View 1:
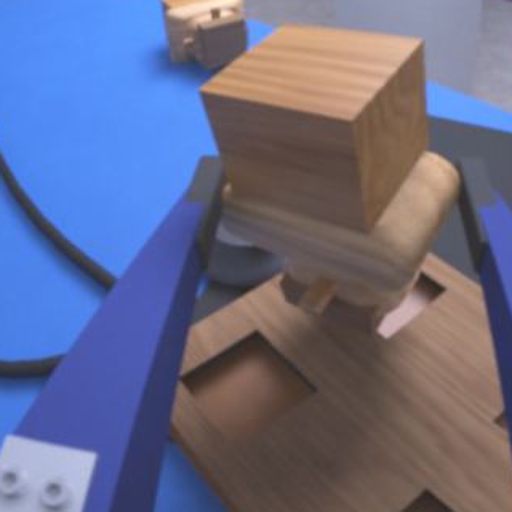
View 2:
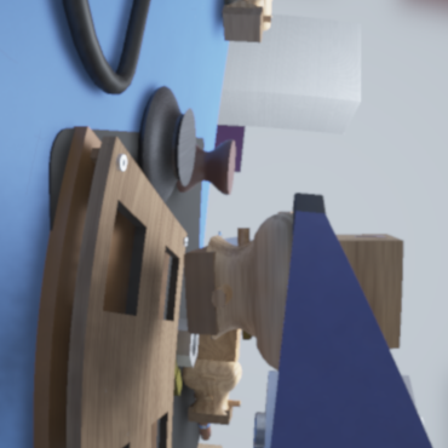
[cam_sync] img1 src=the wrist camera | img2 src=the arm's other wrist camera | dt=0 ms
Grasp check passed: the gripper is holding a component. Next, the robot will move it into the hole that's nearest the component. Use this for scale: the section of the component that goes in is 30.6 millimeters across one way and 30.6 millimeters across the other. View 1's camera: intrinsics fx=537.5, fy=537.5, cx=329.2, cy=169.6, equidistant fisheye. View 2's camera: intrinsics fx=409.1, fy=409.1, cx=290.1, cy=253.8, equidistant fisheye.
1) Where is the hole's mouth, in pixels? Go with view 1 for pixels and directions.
x=385, y=288

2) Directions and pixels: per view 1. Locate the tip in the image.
x=352, y=285

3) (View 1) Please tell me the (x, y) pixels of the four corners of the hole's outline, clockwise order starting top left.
x=323, y=286, x=385, y=244, x=447, y=289, x=386, y=338

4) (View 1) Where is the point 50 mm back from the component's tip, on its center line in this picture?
x=330, y=161

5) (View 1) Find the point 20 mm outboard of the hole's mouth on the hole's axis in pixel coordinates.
x=389, y=247

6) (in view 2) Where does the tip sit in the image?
x=196, y=286

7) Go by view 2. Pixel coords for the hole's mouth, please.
x=169, y=286

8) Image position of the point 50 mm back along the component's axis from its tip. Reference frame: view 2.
x=322, y=287

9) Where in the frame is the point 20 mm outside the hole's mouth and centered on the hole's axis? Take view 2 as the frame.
x=213, y=289

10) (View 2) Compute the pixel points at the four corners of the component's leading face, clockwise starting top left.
x=183, y=254, x=205, y=246, x=207, y=312, x=187, y=331

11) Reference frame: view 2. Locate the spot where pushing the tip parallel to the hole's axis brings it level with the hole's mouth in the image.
x=160, y=283

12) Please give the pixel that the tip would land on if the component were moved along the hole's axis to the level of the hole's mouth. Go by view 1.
x=351, y=315

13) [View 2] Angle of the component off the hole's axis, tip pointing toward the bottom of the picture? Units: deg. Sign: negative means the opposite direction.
4

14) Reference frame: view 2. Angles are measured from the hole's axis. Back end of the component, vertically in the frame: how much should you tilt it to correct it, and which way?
4°, down

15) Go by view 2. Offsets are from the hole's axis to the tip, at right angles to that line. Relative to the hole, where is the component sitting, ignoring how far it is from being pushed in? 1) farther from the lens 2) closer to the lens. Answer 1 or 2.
2

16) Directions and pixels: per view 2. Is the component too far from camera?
No

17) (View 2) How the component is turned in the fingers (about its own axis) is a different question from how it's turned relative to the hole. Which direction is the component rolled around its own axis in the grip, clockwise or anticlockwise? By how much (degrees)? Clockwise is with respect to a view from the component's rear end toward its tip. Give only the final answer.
Clockwise, 29 degrees

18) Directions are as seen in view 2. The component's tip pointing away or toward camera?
away

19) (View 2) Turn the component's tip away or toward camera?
toward

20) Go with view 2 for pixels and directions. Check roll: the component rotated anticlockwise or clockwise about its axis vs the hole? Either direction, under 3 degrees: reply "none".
Anticlockwise

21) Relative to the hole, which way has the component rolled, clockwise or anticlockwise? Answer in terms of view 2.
Anticlockwise

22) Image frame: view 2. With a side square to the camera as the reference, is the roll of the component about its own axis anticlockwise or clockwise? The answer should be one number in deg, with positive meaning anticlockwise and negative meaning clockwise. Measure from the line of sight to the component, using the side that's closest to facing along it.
11

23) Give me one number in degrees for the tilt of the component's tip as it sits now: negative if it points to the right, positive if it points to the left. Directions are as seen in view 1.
-7°

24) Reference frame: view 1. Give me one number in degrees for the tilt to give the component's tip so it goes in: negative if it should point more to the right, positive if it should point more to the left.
+7°
